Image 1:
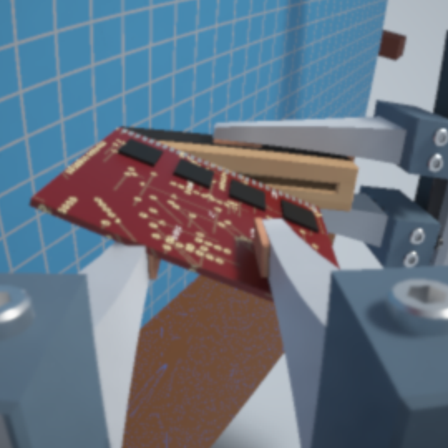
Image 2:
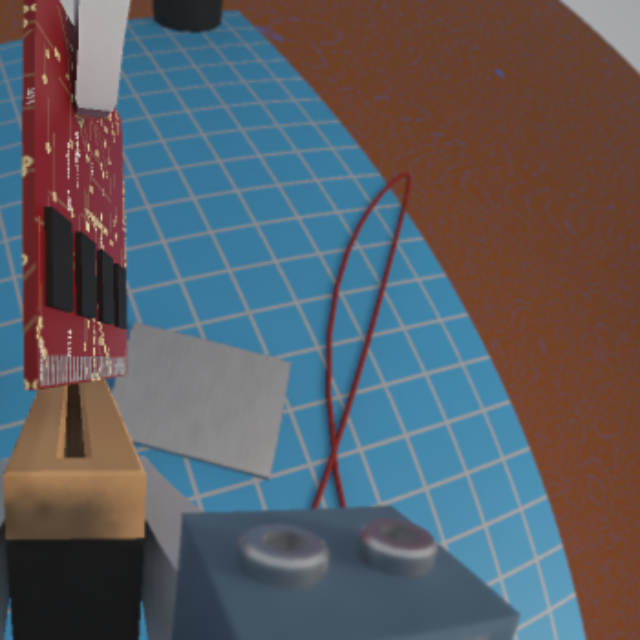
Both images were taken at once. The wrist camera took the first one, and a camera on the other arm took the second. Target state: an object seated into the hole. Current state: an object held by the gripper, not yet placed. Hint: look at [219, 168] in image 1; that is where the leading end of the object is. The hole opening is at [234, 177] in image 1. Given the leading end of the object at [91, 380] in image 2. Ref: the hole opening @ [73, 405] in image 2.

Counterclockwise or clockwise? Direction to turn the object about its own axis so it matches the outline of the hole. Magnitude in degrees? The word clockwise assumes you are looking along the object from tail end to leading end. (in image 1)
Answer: Counterclockwise, 15.4°

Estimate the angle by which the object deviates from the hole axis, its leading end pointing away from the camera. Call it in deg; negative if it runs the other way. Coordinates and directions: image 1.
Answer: 1.4

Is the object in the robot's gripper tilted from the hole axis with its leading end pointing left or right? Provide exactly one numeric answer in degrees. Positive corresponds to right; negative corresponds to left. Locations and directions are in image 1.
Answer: 5.5

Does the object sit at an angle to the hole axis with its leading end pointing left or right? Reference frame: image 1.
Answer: Right

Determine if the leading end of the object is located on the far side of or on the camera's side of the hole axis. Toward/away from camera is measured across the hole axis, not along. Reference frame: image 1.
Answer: Camera's side

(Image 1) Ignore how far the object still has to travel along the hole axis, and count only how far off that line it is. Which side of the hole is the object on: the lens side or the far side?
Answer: the lens side

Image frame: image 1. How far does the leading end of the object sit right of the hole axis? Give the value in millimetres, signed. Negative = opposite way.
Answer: -3.8

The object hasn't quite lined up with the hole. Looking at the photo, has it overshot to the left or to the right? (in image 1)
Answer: It has overshot to the left.

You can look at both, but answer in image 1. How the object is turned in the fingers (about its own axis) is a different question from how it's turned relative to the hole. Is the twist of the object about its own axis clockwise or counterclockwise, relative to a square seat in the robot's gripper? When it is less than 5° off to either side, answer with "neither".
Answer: Clockwise
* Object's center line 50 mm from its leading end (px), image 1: [202, 243]
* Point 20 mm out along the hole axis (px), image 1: [240, 201]
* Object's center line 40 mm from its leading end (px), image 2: [88, 152]
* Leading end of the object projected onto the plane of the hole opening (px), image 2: [92, 399]
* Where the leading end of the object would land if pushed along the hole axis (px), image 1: [218, 165]

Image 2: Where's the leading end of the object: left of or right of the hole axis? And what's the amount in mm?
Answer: Right, 3.0 mm
